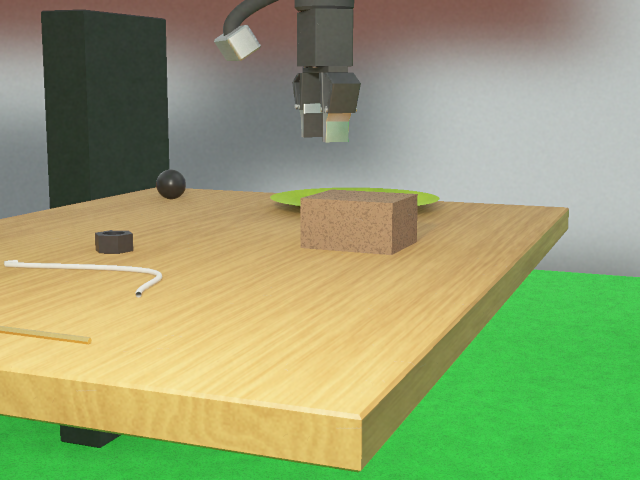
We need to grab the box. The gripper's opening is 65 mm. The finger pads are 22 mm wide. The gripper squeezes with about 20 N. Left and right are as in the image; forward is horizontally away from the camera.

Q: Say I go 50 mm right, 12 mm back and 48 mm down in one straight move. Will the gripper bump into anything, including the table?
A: No
